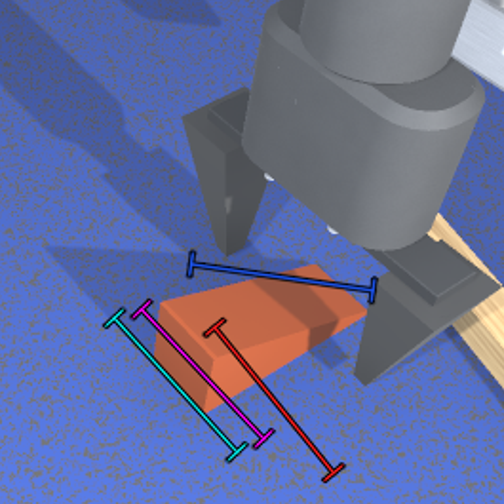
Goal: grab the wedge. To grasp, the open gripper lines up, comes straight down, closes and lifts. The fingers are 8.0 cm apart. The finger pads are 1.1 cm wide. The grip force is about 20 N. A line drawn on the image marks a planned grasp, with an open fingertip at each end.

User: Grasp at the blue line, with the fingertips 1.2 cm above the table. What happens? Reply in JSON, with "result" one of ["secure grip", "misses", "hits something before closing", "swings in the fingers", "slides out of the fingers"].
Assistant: {"result": "slides out of the fingers"}
